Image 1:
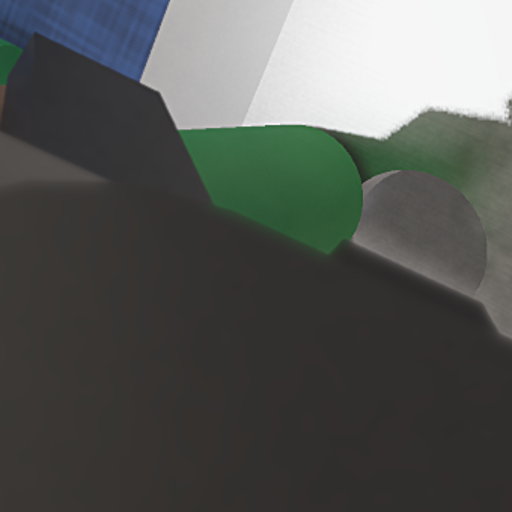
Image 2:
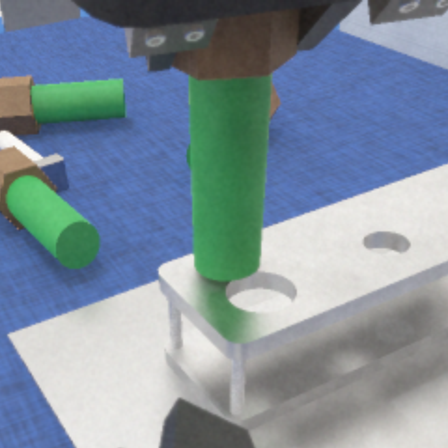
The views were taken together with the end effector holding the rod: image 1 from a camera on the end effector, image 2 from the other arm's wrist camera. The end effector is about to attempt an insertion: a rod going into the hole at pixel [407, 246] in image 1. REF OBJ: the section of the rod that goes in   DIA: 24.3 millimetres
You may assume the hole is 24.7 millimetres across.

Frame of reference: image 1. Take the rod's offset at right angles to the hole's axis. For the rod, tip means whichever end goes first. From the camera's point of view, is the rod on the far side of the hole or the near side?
The far side

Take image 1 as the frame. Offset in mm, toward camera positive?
-16 mm

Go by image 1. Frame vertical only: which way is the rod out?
Toward the top
